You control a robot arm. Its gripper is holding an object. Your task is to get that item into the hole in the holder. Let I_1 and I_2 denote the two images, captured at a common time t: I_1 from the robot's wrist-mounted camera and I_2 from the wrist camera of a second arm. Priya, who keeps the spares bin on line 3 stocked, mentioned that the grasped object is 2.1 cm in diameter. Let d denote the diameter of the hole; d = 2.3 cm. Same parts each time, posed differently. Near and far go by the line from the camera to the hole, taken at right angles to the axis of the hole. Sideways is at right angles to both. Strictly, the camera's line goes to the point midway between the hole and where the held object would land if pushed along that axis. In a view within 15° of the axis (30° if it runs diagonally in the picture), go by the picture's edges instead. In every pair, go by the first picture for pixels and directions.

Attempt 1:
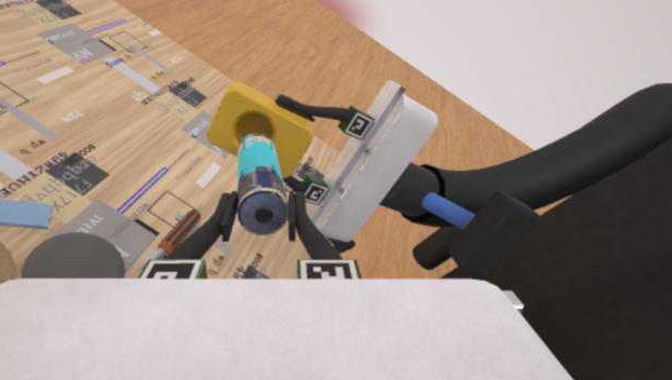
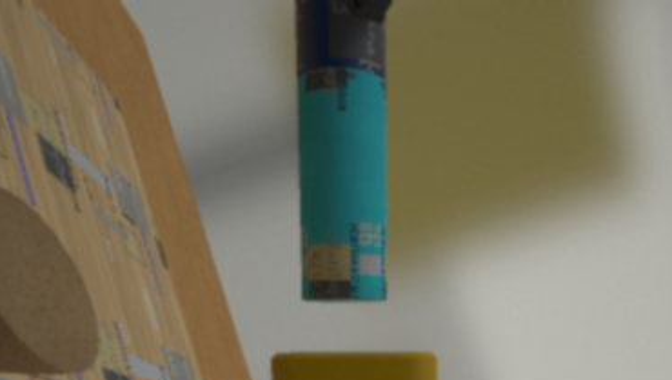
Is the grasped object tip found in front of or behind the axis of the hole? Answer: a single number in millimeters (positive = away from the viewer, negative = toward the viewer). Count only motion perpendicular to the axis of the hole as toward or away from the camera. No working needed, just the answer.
5.9
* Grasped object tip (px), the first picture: x=256, y=150
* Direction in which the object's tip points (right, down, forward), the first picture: [-0.08, -0.47, 0.88]

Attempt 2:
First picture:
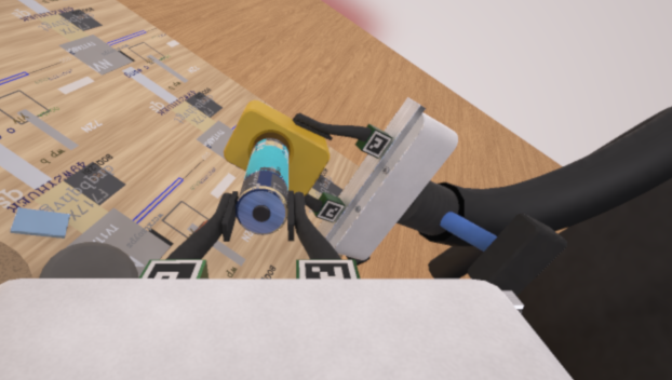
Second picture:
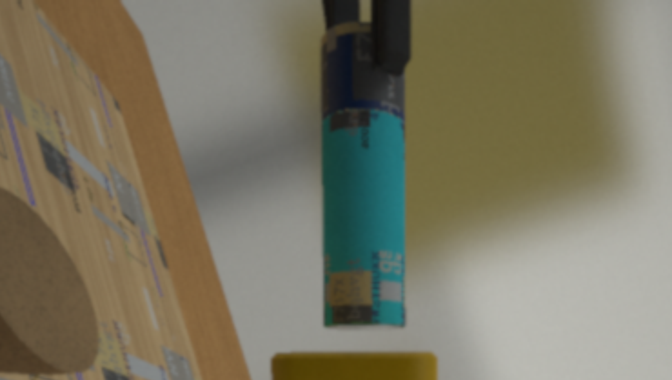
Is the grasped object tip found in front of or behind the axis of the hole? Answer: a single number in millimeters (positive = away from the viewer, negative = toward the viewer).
0.0
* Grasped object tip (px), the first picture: x=270, y=156
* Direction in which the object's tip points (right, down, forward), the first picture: [0.04, -0.42, 0.90]

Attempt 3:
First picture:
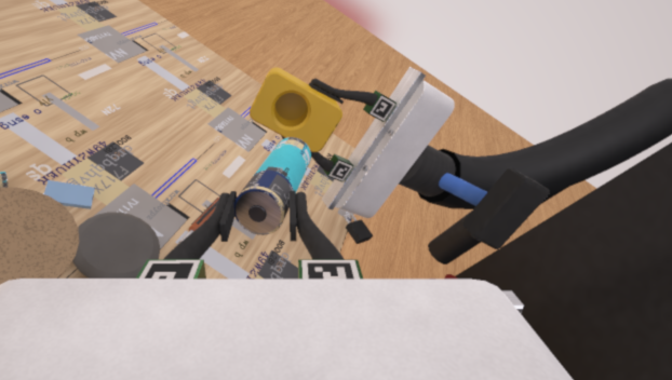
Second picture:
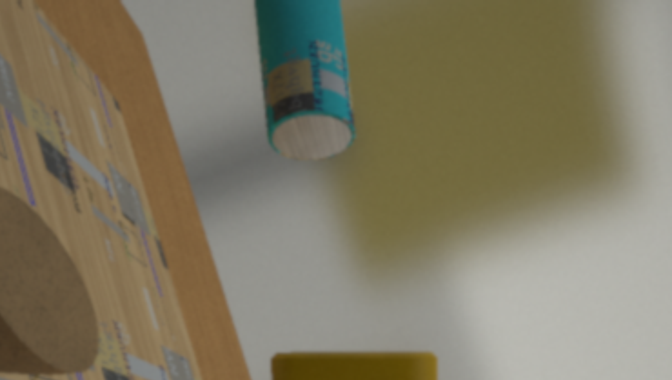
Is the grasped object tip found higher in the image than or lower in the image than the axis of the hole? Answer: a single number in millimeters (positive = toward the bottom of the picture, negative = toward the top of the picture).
14.0
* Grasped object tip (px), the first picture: x=292, y=155
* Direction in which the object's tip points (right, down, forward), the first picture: [0.25, -0.43, 0.87]

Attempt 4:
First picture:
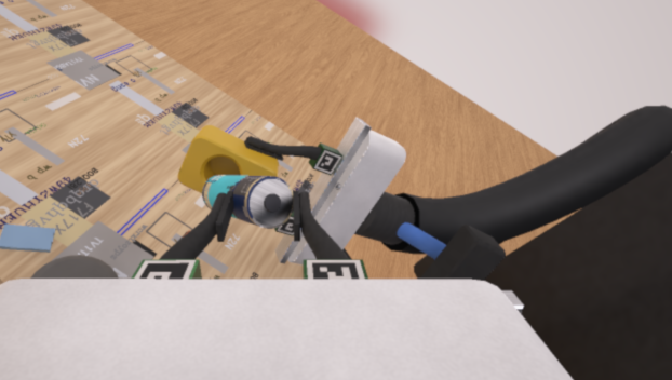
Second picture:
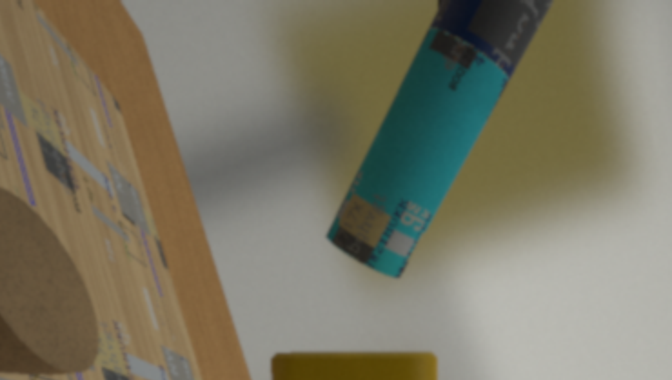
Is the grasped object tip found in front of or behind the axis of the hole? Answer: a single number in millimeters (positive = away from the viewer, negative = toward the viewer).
0.2
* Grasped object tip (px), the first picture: x=220, y=193
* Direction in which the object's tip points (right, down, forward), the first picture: [-0.42, -0.06, 0.91]

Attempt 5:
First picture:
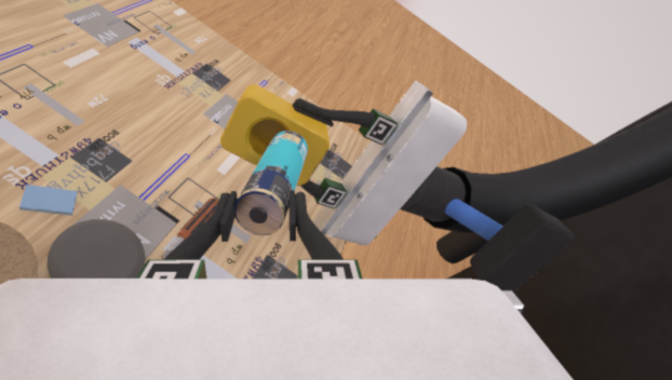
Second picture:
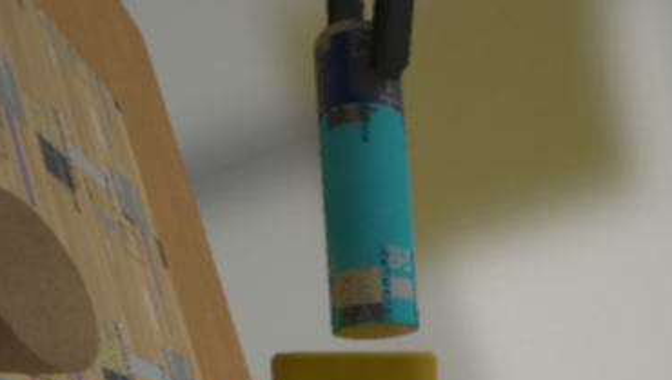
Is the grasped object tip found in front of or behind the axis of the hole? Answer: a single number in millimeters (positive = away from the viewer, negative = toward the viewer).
0.6
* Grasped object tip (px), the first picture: x=289, y=148
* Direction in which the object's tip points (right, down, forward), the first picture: [0.21, -0.49, 0.85]
